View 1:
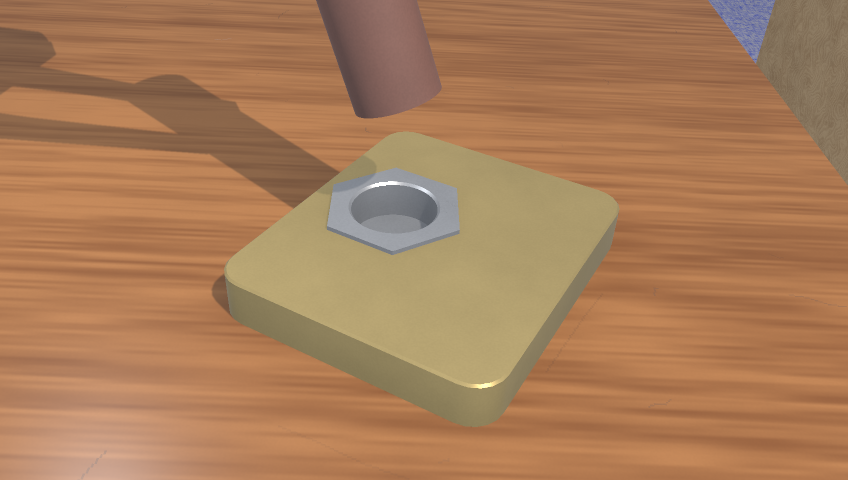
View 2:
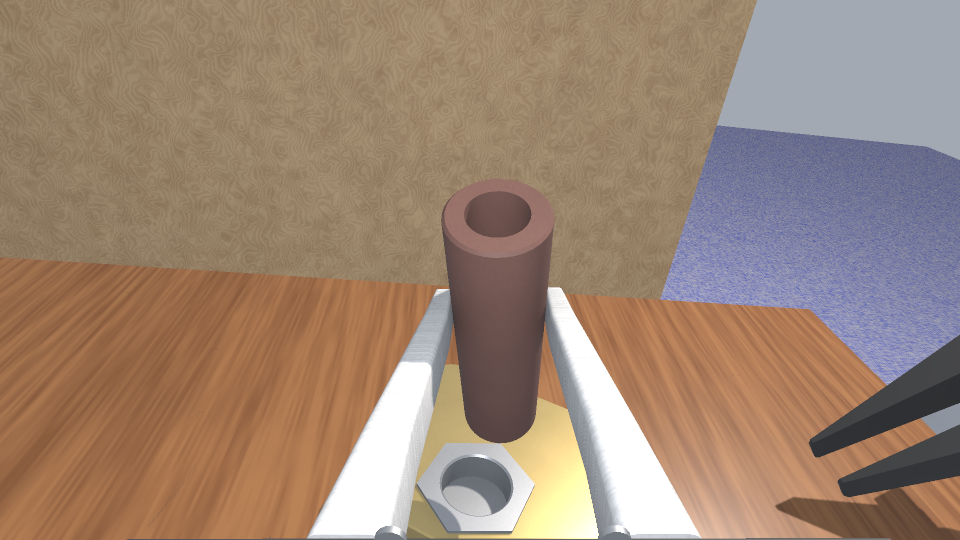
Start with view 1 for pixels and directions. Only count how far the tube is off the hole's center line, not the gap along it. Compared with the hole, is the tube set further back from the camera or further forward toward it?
Further forward

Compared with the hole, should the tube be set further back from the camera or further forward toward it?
Further back

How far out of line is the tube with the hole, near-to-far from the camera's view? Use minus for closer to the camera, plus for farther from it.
-5.5 mm

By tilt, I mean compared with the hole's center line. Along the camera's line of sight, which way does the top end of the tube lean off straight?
Away from the camera

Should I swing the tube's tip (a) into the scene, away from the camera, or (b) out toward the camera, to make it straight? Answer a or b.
a

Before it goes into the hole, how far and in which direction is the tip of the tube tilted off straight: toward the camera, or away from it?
10° toward the camera

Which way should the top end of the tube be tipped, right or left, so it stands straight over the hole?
It should be tipped right.
